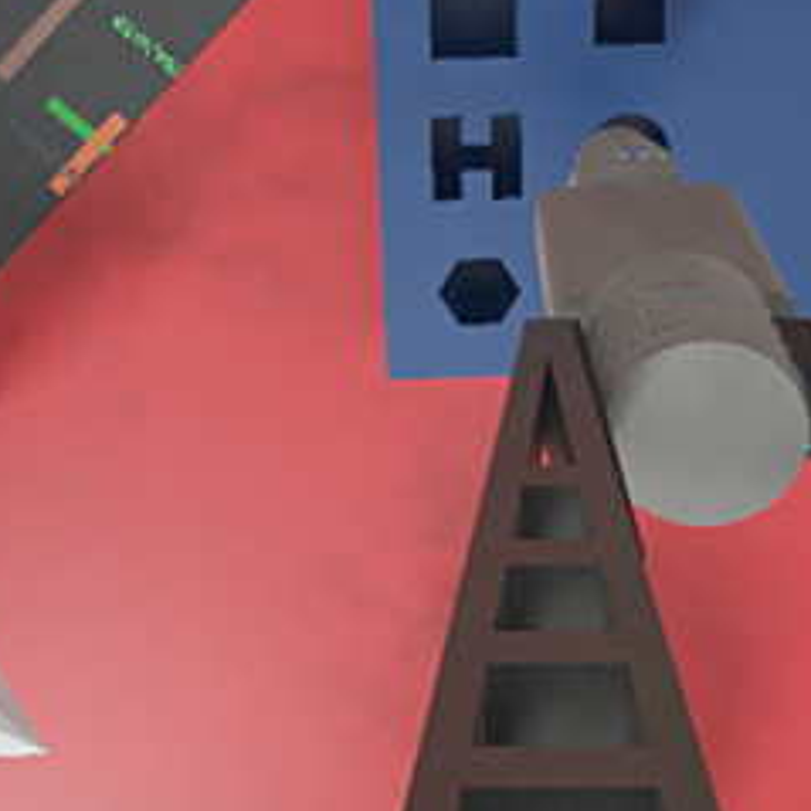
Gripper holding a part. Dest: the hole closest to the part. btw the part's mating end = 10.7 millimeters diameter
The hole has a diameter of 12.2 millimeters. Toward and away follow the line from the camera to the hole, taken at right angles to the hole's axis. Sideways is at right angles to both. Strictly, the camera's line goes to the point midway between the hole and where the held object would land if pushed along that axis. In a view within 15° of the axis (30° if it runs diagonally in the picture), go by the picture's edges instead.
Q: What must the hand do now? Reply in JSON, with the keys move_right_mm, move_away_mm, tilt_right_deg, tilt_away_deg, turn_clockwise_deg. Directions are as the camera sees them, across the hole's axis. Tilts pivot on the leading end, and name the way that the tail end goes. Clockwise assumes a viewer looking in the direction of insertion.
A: {"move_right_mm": 2.1, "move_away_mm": 4.4, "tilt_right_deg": 2, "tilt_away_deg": 2, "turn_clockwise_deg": 0}

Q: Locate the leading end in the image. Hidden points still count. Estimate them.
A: (616, 162)

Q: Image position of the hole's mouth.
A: (628, 153)

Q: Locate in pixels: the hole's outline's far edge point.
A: (644, 188)

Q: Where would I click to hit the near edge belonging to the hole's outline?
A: (612, 117)

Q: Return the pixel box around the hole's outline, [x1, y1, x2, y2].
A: [587, 113, 670, 191]

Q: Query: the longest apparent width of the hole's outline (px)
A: 84

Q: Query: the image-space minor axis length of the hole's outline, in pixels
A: 77

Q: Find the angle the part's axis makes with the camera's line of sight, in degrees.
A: 20.8

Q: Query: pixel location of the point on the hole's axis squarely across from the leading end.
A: (642, 183)

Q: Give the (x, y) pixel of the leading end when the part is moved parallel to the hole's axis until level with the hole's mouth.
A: (603, 133)

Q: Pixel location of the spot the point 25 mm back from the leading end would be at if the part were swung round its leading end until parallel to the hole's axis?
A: (648, 239)
